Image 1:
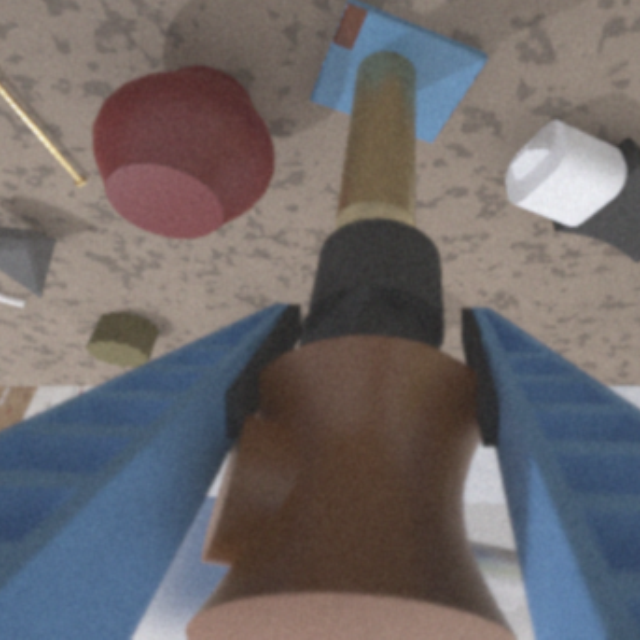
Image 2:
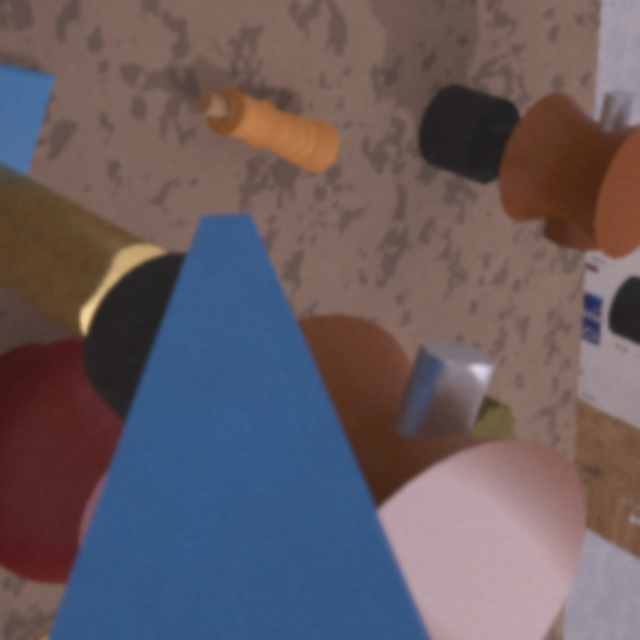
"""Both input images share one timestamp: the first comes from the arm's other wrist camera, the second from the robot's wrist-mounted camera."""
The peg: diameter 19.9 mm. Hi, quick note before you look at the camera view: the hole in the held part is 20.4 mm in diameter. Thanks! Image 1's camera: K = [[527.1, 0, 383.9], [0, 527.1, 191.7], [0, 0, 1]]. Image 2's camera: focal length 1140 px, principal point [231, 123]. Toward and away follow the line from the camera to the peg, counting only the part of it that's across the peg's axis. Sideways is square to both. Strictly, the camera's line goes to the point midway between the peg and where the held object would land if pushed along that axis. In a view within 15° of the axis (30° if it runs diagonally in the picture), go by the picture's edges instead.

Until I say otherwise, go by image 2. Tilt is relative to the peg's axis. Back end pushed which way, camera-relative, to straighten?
Away from the camera.
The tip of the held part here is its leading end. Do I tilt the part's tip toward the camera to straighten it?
Yes.
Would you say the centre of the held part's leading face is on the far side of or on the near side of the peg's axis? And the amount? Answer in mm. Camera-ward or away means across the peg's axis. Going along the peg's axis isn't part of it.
4 mm to the near side
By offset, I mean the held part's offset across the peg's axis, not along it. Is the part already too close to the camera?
Yes
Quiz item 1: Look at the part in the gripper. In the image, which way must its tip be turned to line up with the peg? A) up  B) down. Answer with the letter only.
B
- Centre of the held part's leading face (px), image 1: [380, 263]
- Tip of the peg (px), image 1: [375, 228]
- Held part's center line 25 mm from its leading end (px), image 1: [373, 360]
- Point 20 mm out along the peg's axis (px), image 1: [369, 299]
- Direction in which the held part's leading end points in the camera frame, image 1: [0.05, -0.61, 0.79]
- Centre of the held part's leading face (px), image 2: [160, 330]
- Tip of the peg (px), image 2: [130, 300]
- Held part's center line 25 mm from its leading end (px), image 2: [247, 411]
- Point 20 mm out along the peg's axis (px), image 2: [209, 348]
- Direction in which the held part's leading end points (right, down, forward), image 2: [-0.54, -0.31, 0.79]
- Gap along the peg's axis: 13 mm
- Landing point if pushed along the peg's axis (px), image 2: [109, 298]
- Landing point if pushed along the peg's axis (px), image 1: [383, 217]
